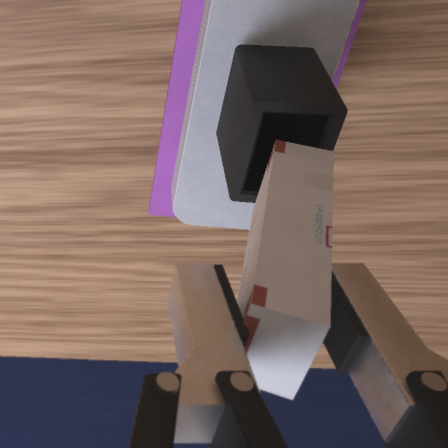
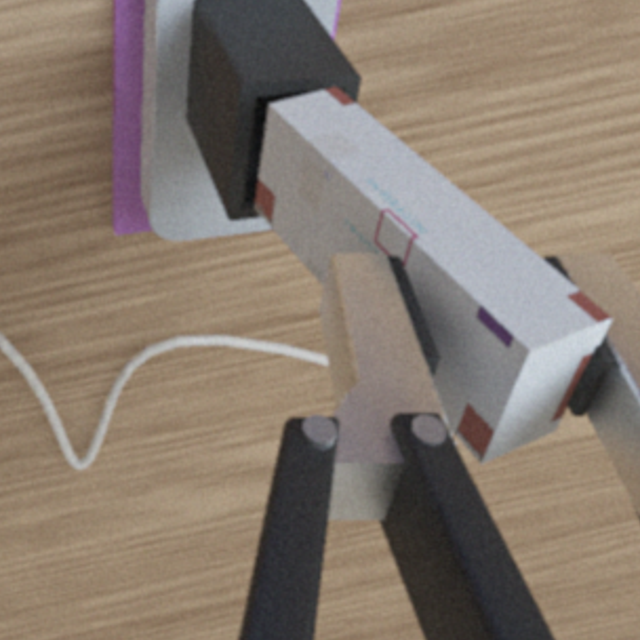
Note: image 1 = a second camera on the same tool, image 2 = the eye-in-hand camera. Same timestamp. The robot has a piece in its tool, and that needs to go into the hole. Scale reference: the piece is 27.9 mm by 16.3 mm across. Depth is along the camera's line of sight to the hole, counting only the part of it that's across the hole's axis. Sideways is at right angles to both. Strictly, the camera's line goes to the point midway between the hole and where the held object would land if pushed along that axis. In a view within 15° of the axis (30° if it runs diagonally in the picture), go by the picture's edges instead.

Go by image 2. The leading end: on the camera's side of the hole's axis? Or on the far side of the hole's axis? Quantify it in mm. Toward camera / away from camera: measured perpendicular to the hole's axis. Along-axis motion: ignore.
Camera's side, 5.6 mm
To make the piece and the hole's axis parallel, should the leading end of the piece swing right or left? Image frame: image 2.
Right
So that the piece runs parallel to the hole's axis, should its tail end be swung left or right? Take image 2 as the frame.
Left
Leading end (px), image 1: [291, 182]
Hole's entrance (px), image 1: [284, 157]
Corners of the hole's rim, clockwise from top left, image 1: [265, 114], [330, 118], [302, 196], [244, 192]
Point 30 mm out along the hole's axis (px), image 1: [306, 218]
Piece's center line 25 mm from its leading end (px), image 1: [285, 232]
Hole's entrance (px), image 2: [291, 151]
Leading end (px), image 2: [294, 149]
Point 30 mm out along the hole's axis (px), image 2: [341, 242]
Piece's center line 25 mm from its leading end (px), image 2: [366, 220]
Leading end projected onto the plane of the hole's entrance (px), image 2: [285, 133]
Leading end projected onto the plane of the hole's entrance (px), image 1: [287, 170]
